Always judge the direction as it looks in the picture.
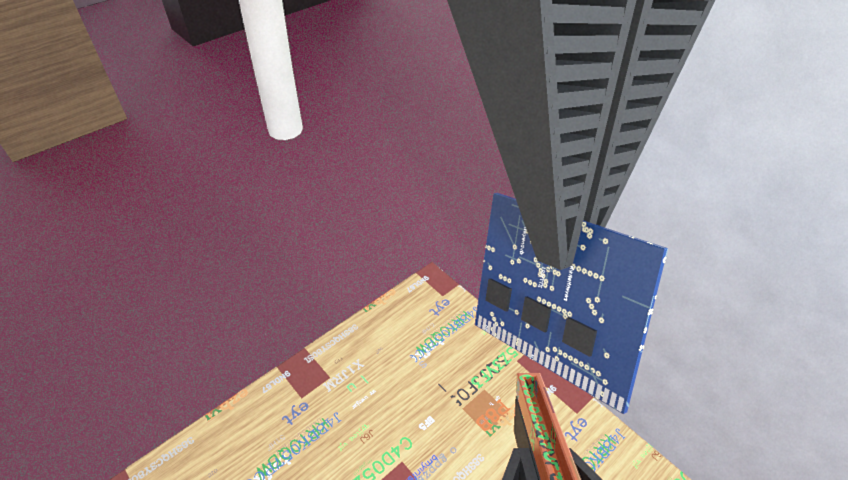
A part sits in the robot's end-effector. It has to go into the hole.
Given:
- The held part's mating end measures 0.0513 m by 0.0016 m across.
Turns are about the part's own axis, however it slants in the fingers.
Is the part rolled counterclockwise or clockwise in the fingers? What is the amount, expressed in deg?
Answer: Clockwise, 0.2°
